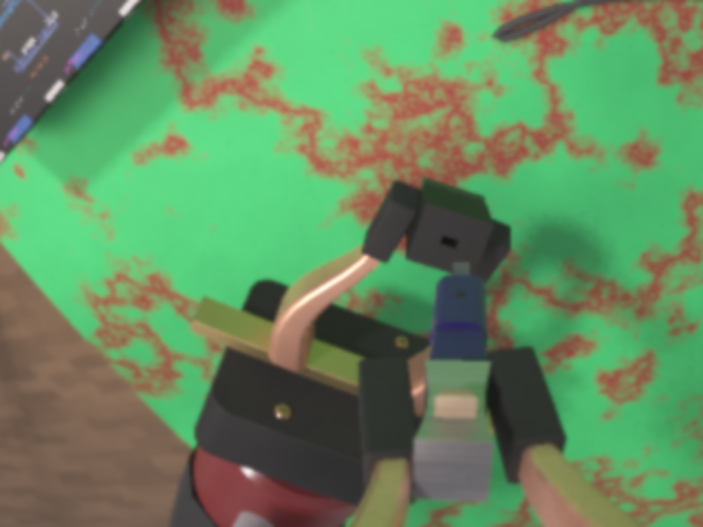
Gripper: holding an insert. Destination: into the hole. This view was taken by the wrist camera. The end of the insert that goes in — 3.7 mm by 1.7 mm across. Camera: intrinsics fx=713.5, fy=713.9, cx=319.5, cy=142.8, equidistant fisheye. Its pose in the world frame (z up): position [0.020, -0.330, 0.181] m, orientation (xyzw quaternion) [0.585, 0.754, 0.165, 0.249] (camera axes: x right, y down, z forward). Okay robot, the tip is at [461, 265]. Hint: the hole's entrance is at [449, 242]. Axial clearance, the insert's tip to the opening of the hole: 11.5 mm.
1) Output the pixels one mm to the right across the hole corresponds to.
4.1

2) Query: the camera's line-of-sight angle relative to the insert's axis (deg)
22 degrees

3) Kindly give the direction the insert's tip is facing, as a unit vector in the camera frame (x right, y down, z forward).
[0.20, -0.21, 0.96]

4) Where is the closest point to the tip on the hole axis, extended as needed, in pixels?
[453, 260]

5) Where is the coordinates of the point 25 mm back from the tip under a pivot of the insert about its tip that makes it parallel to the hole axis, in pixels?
[470, 315]

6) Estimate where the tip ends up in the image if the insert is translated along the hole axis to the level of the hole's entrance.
[457, 246]

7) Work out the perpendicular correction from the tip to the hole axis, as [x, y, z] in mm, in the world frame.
[-0.6, -2.2, -0.2]

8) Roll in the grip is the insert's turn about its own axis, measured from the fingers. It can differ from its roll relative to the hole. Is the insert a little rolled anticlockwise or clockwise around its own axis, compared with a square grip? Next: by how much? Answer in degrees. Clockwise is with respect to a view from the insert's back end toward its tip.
Can't tell exactly from this view: somewhere between 31 degrees clockwise and 6 degrees anticlockwise. I'd look again from closer, or from another side.

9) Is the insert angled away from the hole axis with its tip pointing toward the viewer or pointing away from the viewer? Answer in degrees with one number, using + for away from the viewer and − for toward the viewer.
3

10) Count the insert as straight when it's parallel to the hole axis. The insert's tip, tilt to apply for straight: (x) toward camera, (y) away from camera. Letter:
x

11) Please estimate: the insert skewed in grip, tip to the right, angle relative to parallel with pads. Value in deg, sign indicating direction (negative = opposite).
11

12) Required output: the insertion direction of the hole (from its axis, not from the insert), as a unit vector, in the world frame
[0.34, 0.00, -0.94]

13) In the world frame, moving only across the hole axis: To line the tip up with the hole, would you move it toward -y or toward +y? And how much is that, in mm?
-y, 2.2 mm

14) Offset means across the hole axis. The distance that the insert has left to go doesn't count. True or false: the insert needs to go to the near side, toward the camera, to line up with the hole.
True

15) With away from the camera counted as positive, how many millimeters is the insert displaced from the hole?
1.5 mm

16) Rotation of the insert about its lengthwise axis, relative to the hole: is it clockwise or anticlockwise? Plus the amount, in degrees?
Unclear from this view: somewhere between 5 degrees clockwise and 32 degrees anticlockwise. I'd look again from closer, or from another side.

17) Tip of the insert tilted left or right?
Right

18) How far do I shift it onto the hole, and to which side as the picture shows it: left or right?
1.7 mm to the left
